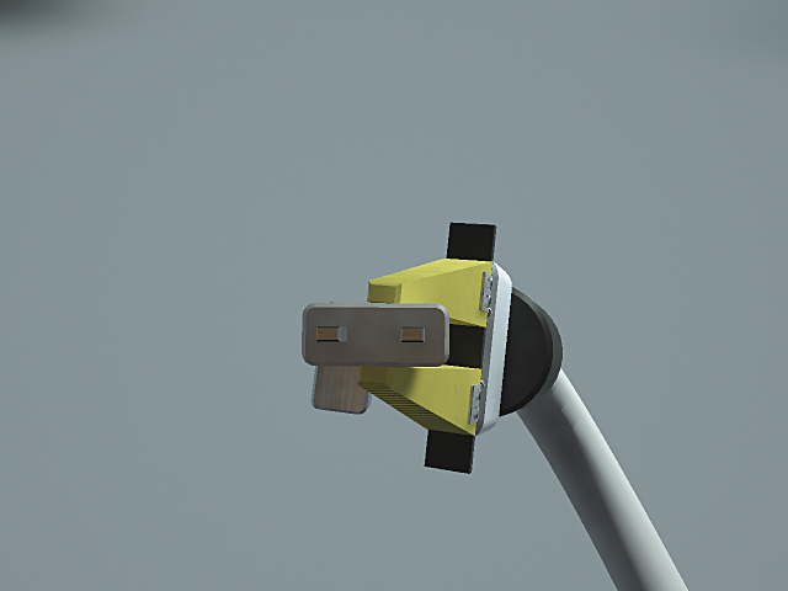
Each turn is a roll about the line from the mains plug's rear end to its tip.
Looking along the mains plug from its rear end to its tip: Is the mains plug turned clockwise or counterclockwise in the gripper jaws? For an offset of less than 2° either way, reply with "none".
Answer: Clockwise

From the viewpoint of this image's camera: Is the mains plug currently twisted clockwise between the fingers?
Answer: No

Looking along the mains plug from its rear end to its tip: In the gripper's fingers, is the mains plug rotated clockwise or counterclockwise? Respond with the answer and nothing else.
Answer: Clockwise

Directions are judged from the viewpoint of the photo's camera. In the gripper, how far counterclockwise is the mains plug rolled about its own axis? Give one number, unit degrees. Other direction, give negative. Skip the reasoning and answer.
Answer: 5.8
